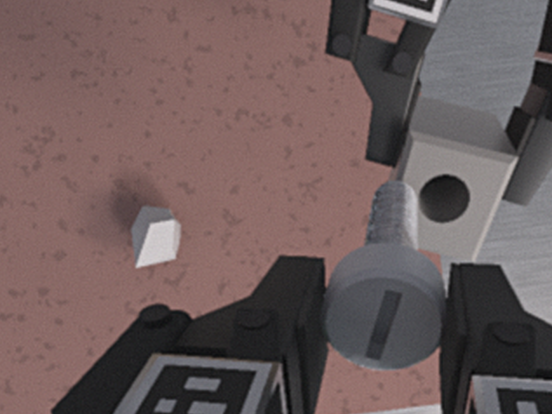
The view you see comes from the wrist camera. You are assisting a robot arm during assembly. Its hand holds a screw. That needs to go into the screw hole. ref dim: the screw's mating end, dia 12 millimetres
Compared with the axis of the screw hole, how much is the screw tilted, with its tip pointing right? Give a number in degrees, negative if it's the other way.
0

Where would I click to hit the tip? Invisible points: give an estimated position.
(394, 201)

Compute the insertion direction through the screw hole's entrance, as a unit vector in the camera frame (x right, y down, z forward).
[0.13, -0.57, 0.81]

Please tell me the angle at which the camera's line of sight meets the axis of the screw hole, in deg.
21 deg

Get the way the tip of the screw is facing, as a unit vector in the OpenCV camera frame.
[0.13, -0.59, 0.79]

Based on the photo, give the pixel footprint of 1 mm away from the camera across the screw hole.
3.6

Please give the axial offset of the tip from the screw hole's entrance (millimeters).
0 mm

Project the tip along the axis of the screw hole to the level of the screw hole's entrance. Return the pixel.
(394, 200)

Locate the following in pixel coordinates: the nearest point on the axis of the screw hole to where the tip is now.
(443, 200)
